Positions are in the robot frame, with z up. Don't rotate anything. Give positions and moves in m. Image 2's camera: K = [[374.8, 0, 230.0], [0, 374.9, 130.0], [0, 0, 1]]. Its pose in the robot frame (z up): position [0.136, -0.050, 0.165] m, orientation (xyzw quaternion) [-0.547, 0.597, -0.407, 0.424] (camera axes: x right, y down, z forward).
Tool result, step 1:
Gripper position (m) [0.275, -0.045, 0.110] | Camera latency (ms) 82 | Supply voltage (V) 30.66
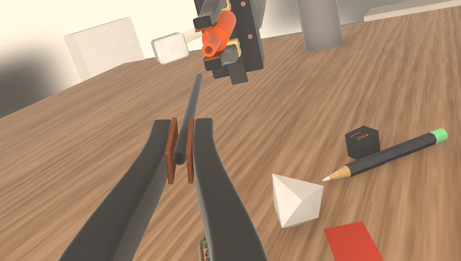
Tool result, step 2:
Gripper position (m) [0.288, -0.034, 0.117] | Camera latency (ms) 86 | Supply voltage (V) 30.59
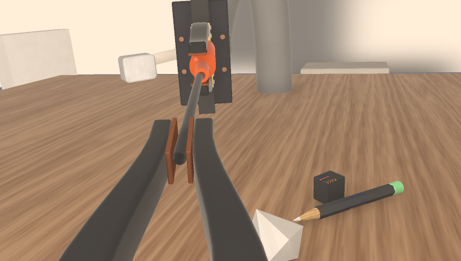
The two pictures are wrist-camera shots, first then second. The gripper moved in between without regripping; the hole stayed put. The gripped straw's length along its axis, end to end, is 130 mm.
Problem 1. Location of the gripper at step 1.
[0.275, -0.045, 0.110]
